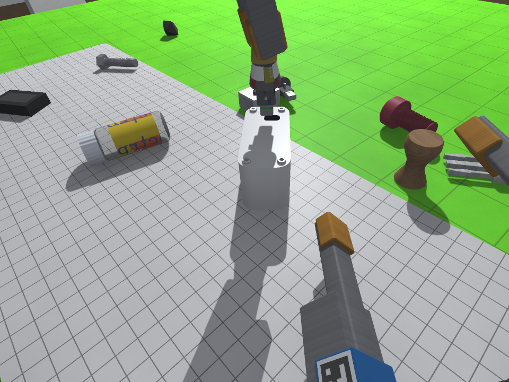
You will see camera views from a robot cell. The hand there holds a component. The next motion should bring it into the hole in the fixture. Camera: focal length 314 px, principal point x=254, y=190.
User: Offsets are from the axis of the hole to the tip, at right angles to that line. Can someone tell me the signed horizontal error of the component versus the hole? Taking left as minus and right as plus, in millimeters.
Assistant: -3.4 mm

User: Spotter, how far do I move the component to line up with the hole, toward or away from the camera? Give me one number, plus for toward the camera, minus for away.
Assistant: -4.7 mm

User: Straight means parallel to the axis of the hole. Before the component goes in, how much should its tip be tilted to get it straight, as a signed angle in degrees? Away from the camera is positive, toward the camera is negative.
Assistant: -10°

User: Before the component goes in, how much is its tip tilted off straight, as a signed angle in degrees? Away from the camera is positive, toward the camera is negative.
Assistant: +10°

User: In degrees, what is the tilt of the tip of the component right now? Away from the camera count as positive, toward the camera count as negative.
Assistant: +10°
